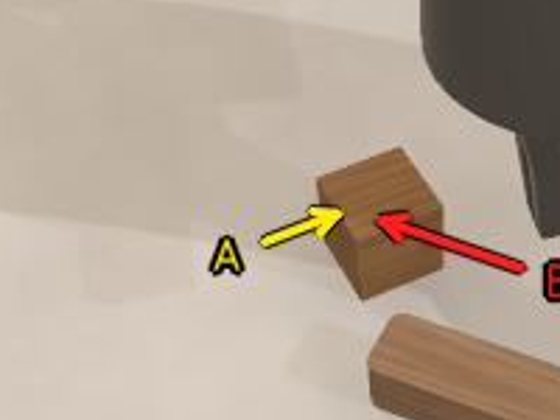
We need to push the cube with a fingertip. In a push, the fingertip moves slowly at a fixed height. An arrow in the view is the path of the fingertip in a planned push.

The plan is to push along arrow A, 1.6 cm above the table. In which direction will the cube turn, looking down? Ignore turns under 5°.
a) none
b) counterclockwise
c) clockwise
c
